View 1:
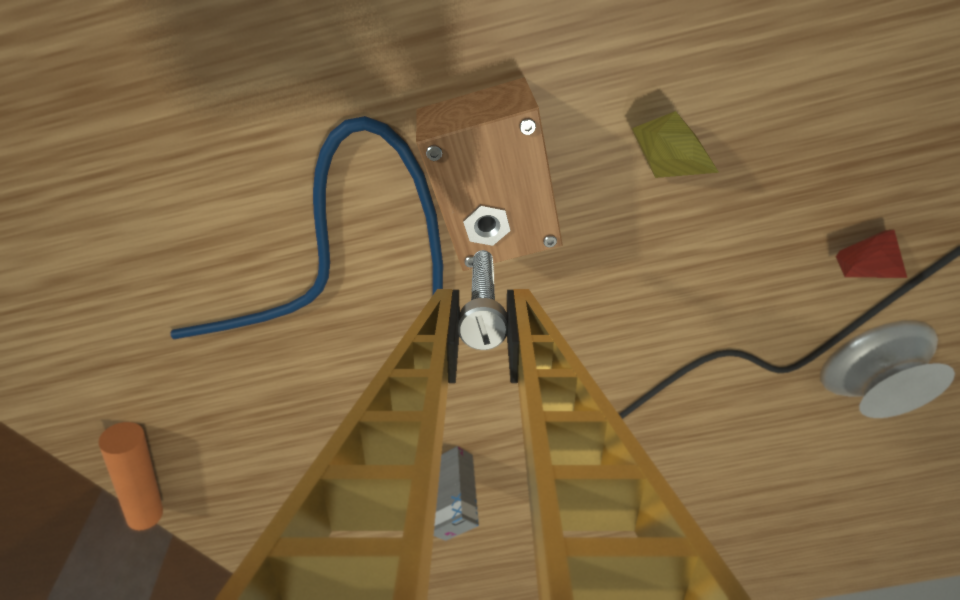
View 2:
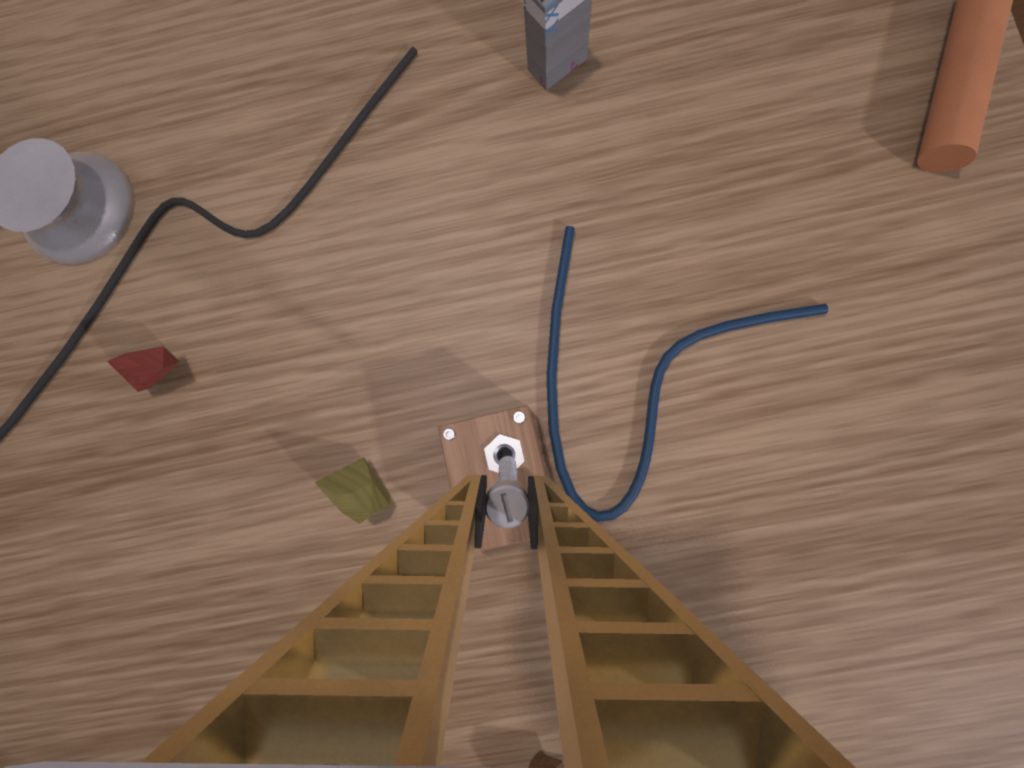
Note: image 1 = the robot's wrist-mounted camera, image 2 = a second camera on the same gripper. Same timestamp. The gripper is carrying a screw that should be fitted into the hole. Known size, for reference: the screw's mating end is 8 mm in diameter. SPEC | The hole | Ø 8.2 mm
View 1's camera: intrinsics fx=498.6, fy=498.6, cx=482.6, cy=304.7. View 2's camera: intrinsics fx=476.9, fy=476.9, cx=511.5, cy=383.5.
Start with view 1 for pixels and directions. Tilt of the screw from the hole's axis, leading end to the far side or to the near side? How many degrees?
14° to the far side

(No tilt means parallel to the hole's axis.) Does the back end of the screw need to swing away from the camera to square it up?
Yes

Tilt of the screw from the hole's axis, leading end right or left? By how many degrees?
3° right

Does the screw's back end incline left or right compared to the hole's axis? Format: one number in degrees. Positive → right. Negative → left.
-3

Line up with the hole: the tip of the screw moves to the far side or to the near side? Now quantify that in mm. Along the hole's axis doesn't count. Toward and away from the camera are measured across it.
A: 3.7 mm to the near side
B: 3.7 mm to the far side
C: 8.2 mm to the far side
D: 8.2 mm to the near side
B

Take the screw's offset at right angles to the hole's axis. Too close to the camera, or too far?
Too close.

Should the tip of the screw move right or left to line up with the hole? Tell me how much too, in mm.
3.9 mm right

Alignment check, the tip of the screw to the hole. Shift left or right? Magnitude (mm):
3.9 mm right

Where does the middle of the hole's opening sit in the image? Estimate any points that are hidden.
[487, 226]

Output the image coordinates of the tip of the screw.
[483, 259]

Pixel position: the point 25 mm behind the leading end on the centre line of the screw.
[483, 288]

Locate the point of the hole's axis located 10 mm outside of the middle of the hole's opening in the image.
[489, 239]

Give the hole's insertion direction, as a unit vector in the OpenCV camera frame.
[-0.09, -0.67, 0.74]

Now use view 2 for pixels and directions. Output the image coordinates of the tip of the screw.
[507, 464]

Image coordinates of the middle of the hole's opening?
[504, 455]

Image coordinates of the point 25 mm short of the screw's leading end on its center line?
[507, 481]

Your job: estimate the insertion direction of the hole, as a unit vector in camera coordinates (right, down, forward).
[0.08, 0.12, 0.99]

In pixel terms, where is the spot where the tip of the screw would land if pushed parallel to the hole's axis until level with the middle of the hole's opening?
[512, 461]

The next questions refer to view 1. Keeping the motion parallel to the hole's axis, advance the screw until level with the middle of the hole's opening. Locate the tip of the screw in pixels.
[477, 220]

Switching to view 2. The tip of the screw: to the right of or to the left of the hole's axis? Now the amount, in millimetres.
4.3 mm right

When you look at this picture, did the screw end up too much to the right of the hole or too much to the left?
right

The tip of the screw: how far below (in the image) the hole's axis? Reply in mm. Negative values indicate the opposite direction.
3.2

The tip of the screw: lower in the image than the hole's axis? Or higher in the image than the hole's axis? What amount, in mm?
3.2 mm lower
